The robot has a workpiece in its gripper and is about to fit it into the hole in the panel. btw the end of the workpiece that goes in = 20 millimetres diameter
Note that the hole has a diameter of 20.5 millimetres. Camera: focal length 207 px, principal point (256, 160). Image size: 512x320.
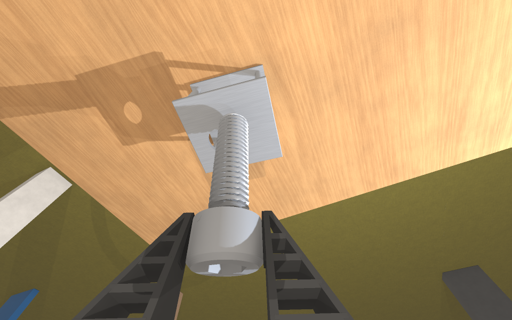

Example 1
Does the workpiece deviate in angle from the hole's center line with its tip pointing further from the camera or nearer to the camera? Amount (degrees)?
nearer, 16°

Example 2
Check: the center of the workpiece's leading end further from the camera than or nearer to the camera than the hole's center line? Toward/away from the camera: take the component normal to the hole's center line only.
nearer

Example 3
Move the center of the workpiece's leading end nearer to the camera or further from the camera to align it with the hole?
further

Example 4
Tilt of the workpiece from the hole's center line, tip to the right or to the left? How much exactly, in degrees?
left, 6°

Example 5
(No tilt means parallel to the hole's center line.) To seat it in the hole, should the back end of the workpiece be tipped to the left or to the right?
left

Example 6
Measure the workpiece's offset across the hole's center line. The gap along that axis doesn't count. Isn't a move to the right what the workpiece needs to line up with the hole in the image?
No

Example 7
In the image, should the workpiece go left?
Yes
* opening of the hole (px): (221, 140)
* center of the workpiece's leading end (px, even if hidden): (233, 124)
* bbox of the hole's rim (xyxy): [208, 128, 235, 152]
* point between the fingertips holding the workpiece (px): (228, 215)
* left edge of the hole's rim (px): (208, 137)
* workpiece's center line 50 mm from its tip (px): (229, 187)
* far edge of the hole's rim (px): (219, 151)
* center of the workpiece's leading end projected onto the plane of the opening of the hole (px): (234, 119)
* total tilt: 17°
